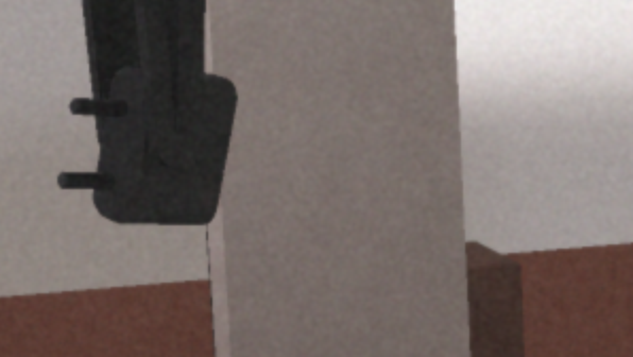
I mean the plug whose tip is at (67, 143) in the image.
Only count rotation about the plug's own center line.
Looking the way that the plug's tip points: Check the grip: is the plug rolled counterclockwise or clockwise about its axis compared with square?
Counterclockwise
